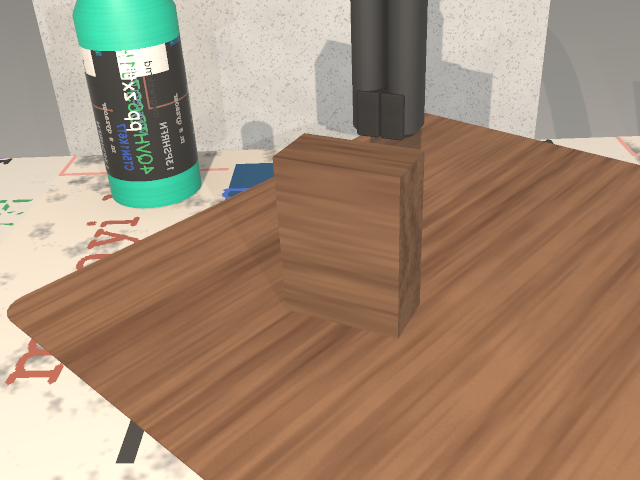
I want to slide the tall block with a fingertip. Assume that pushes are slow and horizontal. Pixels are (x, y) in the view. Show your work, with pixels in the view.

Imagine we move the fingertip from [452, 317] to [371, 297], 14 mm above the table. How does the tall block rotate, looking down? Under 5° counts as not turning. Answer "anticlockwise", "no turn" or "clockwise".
Center of mass: [350, 235]
Looking along the push, its line passes 10 mm left of the center of mass.
Pushing on the left turns it clockwise.
Answer: clockwise
